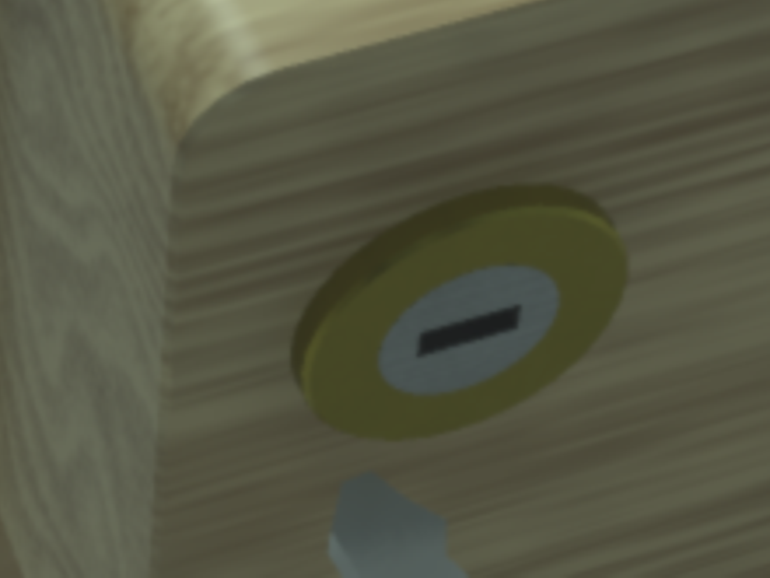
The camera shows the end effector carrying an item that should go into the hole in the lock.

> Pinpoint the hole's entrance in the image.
(468, 330)
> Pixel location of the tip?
(354, 487)
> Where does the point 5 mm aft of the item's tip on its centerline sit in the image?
(393, 545)
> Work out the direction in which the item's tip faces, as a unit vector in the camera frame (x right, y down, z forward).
[-0.43, -0.63, 0.64]
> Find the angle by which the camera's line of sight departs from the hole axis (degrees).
59°
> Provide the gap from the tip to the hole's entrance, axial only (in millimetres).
8.7 mm
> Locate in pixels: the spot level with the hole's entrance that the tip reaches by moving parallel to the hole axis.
(305, 386)
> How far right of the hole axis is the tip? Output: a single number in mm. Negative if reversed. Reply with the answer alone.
-11.6
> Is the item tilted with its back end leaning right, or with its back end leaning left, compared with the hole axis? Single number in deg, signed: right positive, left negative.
7
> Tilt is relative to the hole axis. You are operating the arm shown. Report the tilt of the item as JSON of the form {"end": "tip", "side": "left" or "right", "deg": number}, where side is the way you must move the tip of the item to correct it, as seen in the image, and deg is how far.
{"end": "tip", "side": "right", "deg": 7}
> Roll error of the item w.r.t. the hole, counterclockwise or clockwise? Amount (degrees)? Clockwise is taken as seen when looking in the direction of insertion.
Clockwise, 1°
